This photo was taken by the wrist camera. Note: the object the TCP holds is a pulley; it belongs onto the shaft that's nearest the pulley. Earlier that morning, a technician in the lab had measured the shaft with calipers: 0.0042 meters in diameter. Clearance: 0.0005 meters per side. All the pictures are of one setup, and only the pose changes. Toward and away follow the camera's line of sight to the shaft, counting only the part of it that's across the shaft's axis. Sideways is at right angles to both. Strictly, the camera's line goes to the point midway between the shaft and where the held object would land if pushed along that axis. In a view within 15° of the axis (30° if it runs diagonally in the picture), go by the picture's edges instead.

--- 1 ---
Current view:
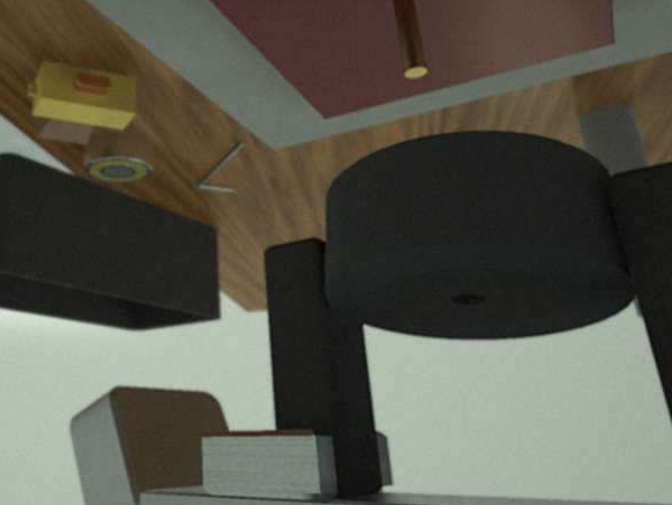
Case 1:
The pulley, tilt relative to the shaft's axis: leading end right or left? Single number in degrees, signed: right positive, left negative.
4
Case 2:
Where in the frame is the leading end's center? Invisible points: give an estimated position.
(458, 198)

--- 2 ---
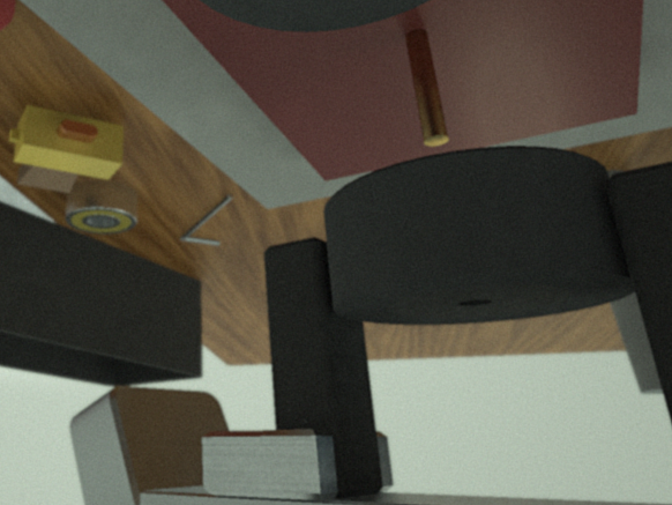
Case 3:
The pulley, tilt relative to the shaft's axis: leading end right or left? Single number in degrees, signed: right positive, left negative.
1
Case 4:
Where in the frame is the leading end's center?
(455, 196)
